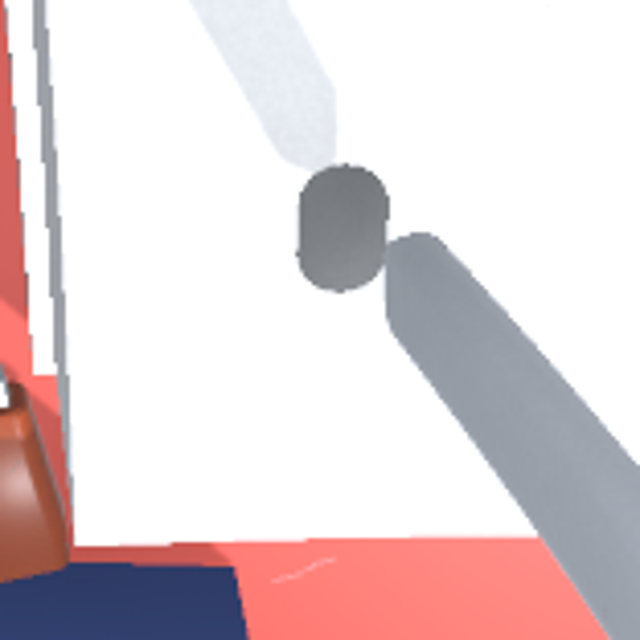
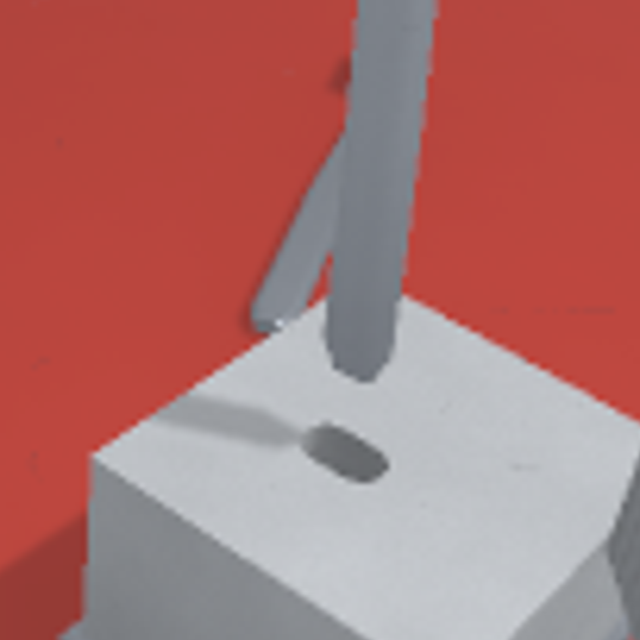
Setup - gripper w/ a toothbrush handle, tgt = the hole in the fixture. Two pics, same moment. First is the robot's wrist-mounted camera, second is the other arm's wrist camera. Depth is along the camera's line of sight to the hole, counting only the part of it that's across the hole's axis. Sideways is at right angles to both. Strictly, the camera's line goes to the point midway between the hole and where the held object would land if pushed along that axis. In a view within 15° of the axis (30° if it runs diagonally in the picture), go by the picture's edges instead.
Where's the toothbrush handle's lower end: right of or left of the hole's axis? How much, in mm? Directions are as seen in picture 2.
Left, 1 mm
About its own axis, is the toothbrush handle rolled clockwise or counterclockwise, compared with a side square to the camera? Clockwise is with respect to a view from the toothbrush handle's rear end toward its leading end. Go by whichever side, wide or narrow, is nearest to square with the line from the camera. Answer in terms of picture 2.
Clockwise
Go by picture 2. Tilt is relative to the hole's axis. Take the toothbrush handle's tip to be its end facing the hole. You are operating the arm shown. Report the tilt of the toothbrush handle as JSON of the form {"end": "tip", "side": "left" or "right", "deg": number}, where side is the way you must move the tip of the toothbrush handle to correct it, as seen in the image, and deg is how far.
{"end": "tip", "side": "left", "deg": 3}
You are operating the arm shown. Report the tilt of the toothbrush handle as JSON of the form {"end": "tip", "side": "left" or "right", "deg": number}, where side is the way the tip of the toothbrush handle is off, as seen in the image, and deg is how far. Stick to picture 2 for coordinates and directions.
{"end": "tip", "side": "right", "deg": 3}
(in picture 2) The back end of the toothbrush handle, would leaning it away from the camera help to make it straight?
No
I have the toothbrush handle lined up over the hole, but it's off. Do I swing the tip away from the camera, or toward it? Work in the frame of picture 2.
Away from the camera.
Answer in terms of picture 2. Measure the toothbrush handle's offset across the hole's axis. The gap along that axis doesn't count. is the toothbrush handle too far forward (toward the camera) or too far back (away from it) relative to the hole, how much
too far back, 3 mm
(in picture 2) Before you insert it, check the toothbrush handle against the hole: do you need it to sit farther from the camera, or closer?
Closer
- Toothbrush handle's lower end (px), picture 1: x=401, y=269
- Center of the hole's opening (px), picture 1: x=342, y=229
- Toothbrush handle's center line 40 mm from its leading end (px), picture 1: x=591, y=507
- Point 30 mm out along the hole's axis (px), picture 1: x=416, y=414
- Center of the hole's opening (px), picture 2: x=343, y=453
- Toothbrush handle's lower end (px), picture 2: x=354, y=372
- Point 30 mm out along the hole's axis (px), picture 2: x=376, y=273
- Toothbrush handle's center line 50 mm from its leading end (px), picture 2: x=395, y=11
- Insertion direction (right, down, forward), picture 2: [-0.03, 0.77, 0.63]
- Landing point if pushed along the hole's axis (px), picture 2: x=342, y=436
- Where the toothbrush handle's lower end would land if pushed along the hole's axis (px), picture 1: x=373, y=207
